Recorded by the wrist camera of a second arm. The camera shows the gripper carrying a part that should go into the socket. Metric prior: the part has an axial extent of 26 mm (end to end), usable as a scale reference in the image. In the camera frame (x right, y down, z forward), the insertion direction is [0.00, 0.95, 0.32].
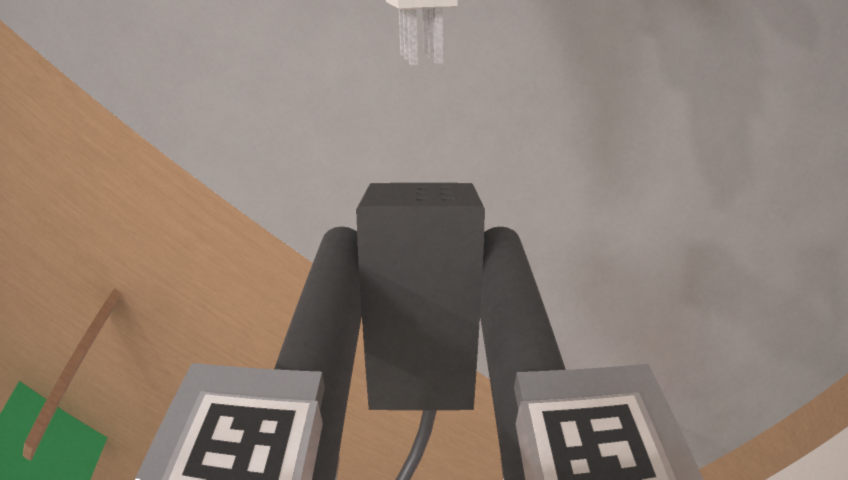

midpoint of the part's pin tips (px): (420, 58)
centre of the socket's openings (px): (434, 193)
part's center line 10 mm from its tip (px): (419, 11)
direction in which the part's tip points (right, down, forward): [0.02, 0.83, 0.56]
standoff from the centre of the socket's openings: 29 mm

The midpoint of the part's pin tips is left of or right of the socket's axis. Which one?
left

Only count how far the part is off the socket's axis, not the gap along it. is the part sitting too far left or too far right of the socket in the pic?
too far left

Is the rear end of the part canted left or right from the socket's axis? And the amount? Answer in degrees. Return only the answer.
left, 1°

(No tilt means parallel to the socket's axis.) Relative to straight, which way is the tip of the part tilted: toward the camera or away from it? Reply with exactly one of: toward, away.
away

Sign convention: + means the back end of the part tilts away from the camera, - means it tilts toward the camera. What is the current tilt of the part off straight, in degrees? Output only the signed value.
-15

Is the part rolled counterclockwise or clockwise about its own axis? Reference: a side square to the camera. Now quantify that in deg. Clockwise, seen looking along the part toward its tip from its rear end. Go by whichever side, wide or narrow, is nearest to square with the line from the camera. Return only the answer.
counterclockwise, 12°

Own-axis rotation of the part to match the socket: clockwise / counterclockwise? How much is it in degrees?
clockwise, 12°
